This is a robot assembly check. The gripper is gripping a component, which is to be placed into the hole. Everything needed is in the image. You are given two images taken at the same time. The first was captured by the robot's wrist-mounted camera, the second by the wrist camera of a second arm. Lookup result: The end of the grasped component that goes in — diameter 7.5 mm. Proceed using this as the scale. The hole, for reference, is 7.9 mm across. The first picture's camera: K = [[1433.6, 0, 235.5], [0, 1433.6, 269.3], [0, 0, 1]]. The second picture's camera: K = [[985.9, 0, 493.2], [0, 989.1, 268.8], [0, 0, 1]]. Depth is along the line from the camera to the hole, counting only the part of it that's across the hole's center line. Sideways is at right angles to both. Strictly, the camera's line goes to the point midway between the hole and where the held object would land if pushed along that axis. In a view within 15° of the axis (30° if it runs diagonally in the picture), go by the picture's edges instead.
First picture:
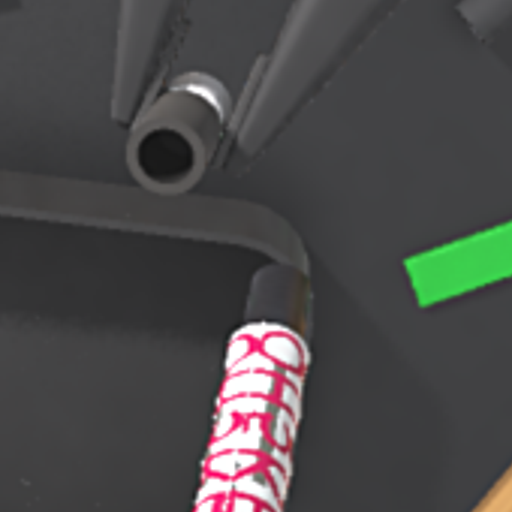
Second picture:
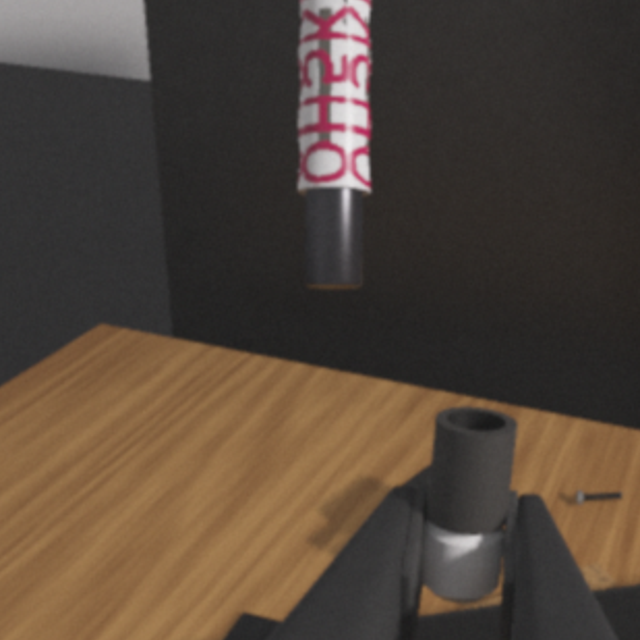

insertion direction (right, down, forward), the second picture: [-0.10, 0.98, 0.18]
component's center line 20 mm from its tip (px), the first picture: (260, 398)
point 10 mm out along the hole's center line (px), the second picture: (484, 346)

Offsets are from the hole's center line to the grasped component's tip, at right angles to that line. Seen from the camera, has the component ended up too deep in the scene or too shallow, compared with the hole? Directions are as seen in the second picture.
Too deep
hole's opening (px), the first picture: (165, 156)
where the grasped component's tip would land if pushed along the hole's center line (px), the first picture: (296, 240)
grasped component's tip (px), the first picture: (282, 285)
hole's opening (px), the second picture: (476, 420)

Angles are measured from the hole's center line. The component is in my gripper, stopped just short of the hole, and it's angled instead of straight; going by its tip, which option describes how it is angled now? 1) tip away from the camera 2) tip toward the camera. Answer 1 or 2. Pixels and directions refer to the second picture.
2

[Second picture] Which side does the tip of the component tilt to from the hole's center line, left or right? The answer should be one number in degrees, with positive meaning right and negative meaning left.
+5

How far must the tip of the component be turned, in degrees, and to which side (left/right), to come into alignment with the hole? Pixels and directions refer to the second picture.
5 degrees, left

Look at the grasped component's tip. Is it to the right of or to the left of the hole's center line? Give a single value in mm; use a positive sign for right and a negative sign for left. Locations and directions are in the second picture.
-20

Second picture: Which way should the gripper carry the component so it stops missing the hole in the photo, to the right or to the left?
It should carry it to the right.
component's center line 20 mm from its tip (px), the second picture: (334, 137)
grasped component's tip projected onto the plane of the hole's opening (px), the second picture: (325, 396)
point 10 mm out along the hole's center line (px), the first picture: (149, 181)
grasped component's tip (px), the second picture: (333, 286)

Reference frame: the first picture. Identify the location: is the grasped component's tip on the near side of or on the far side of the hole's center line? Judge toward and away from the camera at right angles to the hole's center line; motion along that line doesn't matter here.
far side

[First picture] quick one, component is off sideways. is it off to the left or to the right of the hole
to the right

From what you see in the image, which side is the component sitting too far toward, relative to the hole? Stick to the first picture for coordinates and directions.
The right
